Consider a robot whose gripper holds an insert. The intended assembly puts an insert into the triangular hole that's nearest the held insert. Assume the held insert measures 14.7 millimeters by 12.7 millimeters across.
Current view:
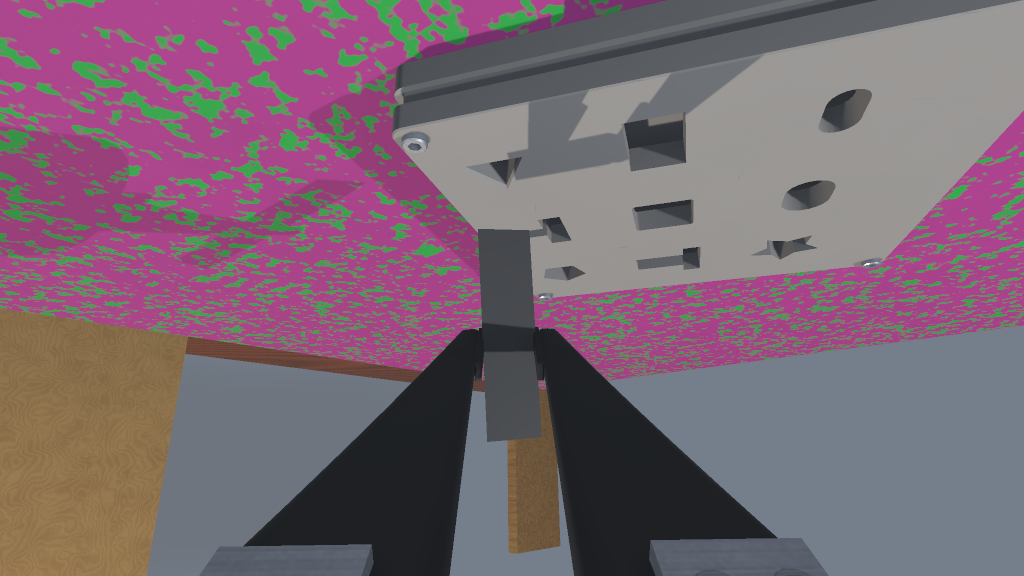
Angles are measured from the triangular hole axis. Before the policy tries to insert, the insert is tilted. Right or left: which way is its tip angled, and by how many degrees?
Left, 2 degrees

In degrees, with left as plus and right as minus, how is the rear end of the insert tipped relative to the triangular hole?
-2°

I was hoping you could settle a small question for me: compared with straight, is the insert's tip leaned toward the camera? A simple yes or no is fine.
Yes

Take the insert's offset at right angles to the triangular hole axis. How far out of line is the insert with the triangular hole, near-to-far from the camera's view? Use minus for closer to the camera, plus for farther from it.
+2.2 mm

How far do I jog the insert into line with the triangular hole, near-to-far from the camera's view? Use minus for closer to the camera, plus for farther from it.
-2.2 mm

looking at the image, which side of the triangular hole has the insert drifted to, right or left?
right
